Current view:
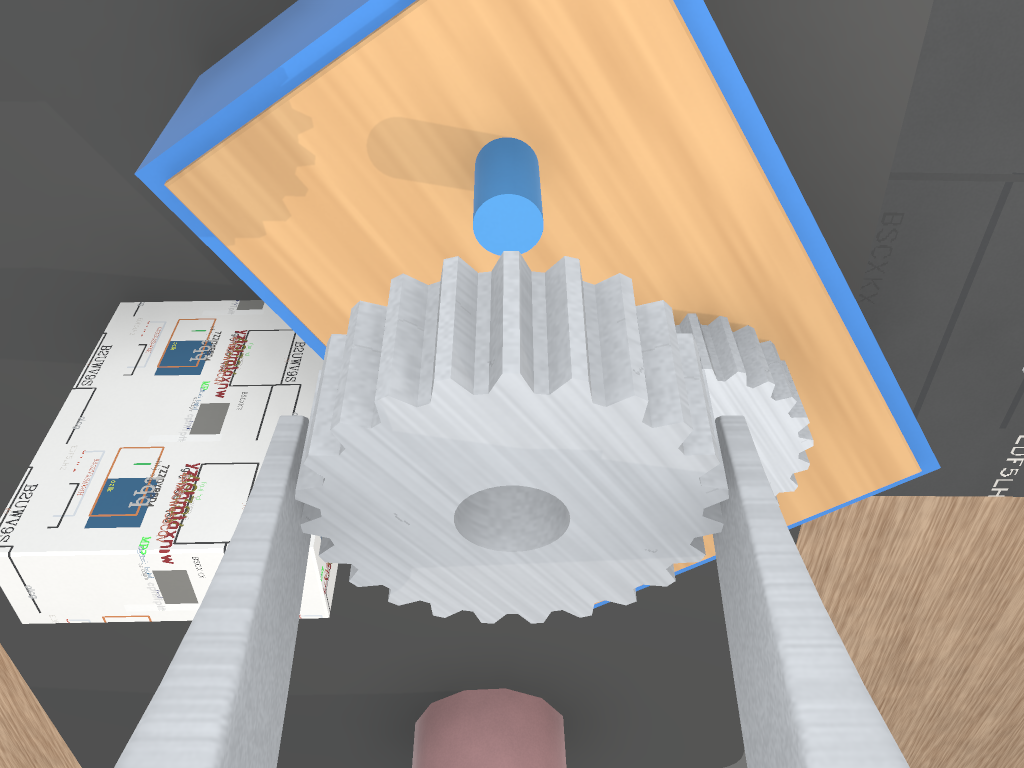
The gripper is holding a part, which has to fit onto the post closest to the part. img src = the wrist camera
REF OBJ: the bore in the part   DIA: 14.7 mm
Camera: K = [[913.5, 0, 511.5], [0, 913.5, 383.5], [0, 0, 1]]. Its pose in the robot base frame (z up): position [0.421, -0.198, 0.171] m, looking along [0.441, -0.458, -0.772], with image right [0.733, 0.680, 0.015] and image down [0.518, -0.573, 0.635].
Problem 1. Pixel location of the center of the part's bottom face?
(511, 401)

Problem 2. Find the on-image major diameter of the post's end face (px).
71 px

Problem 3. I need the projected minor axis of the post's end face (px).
62 px

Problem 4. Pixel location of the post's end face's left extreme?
(472, 226)

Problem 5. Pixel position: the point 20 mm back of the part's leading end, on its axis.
(511, 519)

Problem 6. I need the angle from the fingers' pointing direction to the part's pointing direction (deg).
0 degrees

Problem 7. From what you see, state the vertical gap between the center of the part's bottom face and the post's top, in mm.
46.6 mm

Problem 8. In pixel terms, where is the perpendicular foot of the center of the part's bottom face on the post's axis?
(512, 393)

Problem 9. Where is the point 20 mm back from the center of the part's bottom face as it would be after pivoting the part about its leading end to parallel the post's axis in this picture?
(514, 505)

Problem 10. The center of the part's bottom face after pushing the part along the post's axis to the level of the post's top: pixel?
(508, 233)

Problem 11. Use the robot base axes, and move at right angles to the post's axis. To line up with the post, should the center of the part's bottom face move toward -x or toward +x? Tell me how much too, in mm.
-x, 1.0 mm

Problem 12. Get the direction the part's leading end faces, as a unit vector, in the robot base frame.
[-0.08, 0.11, -0.99]

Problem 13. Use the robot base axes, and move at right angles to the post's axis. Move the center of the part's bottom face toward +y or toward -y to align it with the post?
+y

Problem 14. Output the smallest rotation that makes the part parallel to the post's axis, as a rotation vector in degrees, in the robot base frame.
[-6, -5, 0]

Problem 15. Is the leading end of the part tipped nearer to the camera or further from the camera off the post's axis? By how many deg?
nearer, 8 degrees

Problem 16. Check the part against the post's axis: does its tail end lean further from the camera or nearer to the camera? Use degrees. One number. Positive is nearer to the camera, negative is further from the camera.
-8

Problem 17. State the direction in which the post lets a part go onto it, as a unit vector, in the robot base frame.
[0.00, 0.00, -1.00]

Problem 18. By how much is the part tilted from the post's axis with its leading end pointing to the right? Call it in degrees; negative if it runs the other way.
1

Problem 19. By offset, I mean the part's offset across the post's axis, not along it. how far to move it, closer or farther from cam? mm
closer, 1.5 mm

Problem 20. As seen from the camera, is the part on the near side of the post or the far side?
far

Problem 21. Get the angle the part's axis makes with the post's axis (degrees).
8 degrees
